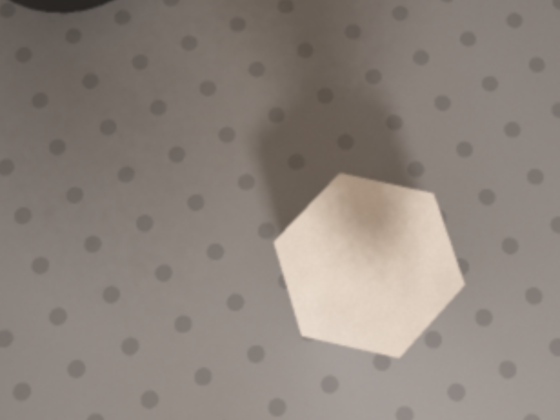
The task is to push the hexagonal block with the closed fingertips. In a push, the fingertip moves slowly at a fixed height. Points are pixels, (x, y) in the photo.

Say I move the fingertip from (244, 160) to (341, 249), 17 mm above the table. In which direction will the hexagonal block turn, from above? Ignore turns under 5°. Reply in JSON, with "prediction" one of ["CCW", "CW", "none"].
{"prediction": "none"}
